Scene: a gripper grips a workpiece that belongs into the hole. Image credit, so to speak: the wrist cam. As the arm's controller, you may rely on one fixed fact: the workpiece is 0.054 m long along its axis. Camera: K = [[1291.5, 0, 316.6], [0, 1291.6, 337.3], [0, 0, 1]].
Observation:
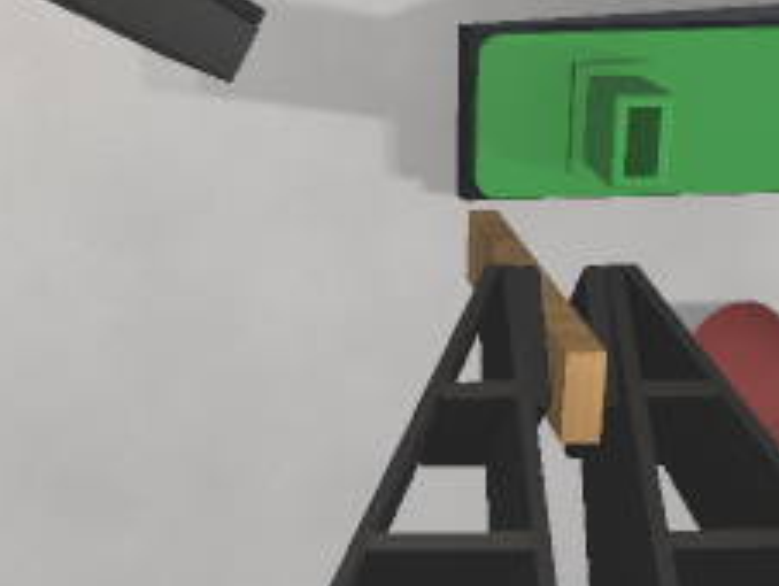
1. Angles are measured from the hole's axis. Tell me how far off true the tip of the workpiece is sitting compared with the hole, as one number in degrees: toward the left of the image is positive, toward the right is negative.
2.0°

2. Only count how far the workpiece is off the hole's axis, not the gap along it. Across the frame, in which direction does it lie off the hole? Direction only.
left

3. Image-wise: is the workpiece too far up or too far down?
Too far down
